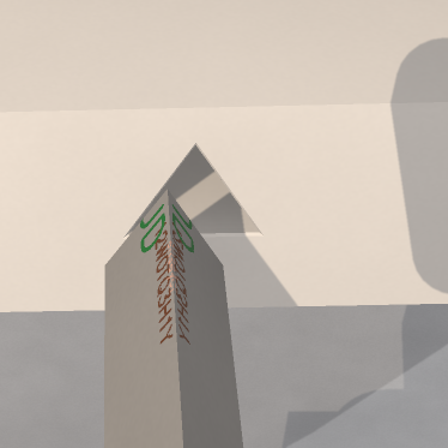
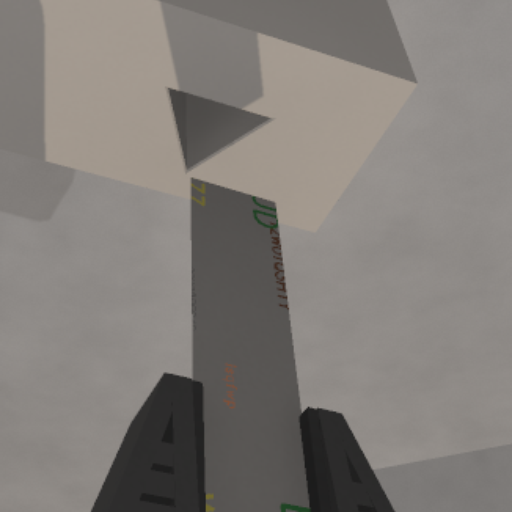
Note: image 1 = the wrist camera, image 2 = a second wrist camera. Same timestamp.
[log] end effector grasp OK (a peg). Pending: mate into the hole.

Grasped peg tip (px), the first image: (165, 240)
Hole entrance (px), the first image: (194, 207)
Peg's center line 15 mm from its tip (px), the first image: (170, 333)
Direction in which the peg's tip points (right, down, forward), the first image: [0.00, -0.65, 0.76]
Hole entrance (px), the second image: (208, 127)
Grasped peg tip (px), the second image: (222, 207)
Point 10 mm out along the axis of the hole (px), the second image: (210, 167)
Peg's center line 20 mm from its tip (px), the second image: (227, 304)
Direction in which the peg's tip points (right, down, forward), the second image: [0.00, -0.65, 0.76]
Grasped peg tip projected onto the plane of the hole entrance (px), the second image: (220, 158)
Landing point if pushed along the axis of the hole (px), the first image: (161, 176)

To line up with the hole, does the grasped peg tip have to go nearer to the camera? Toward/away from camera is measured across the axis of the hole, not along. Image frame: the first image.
No

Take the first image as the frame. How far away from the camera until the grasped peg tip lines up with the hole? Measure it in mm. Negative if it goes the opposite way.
+6.1

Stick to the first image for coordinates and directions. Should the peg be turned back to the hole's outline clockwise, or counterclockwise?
counterclockwise

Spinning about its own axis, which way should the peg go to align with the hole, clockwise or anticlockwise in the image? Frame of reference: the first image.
It should go anticlockwise.

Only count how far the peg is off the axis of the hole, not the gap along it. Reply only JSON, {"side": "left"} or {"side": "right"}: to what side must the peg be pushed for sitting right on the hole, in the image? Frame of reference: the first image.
{"side": "right"}

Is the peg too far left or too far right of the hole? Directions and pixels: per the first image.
left

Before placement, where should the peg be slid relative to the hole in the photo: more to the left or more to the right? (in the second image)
It should be slid more to the left.

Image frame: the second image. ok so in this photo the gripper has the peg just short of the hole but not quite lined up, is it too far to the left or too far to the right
too far to the right

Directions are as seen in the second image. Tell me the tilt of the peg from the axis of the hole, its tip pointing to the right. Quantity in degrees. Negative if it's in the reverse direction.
0
